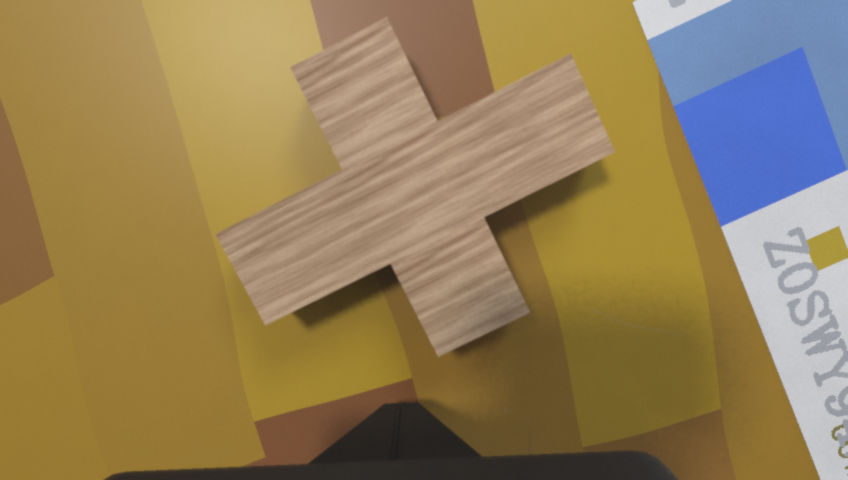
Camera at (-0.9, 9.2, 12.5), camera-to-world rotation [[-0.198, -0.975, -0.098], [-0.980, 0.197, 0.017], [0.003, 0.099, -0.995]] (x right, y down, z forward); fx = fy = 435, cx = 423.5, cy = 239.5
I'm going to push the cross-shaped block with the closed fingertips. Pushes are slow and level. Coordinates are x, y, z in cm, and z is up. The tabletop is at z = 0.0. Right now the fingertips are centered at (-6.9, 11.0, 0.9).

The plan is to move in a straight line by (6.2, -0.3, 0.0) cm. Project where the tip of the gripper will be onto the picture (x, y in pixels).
(368, 201)

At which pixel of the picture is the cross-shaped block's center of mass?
(414, 193)

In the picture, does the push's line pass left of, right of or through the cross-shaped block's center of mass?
Left of it

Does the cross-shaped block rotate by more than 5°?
Yes

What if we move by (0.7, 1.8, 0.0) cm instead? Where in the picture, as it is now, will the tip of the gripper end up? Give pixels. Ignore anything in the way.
(333, 410)
